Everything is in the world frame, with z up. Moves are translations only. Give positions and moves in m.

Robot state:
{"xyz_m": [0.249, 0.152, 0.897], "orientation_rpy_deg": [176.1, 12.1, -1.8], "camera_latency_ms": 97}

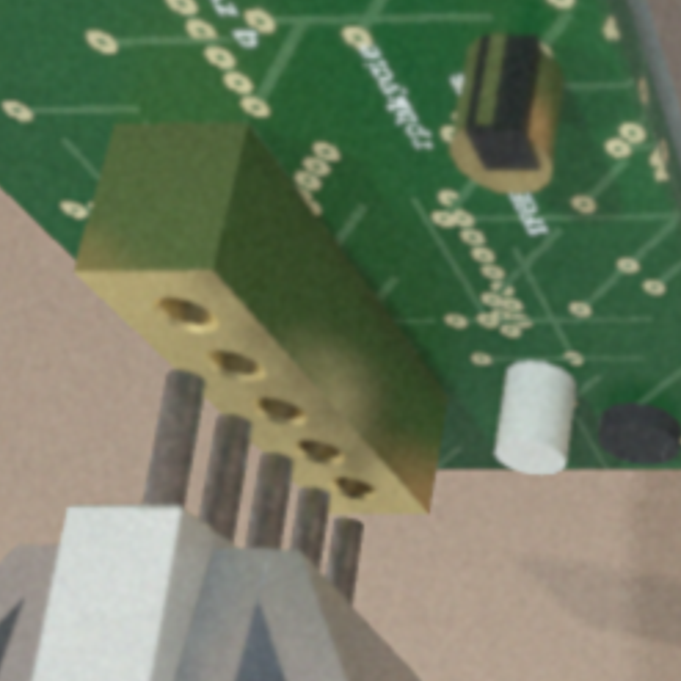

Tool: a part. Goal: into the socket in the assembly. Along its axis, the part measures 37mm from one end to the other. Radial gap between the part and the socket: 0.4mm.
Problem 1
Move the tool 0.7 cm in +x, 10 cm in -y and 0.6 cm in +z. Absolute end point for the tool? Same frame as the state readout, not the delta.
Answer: [0.256, 0.052, 0.903]
